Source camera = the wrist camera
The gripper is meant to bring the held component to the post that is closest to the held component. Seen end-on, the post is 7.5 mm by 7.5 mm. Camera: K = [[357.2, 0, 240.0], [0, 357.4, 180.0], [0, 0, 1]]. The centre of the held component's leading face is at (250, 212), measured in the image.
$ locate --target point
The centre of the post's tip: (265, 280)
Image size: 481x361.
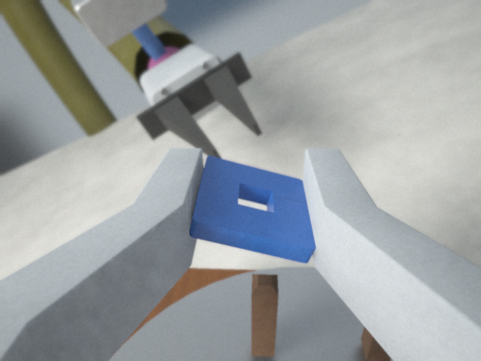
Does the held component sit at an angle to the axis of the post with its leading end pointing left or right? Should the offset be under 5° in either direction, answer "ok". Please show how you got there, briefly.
Leading end at (250, 212)
10 mm back along its center line: (262, 180)
If it were straight, that would be at (250, 179)
The difference has a component of 11.9 px right
At about 4.2 px/mm, that's 11.9 / 4.2 = 2.8 mm
Its rear end leans asin(2.8 / 10) = 16° that way, so its leading end points left
Answer: left

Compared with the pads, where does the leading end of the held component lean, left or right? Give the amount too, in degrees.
left, 16°

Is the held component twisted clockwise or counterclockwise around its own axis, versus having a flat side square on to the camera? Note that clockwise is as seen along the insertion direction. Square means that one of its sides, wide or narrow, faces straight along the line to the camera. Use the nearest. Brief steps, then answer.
Across its leading end, its midline runs from (196, 199) to (302, 224)
Square to the camera, that would run from (199, 192) to (302, 232)
So it's rolled about 12° counterclockwise
Answer: counterclockwise

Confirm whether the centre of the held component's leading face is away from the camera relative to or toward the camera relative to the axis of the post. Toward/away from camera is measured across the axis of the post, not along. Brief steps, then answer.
Leading end at (250, 212), post at (265, 280)
Gap along the axis ≈ 23.1 mm
Pushed straight on, it lands at (250, 275)
Its miss has a component of 4.5 px away from the camera
Scale that way ≈ 2.71 px/mm
Offset = 4.5 / 2.71 = 1.7 mm
Answer: away
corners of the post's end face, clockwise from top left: (258, 274), (272, 274), (272, 286), (257, 285)
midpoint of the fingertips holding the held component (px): (253, 176)
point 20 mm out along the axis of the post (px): (267, 226)
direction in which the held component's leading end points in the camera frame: [-0.27, 0.80, 0.54]
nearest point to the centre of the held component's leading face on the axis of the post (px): (267, 216)
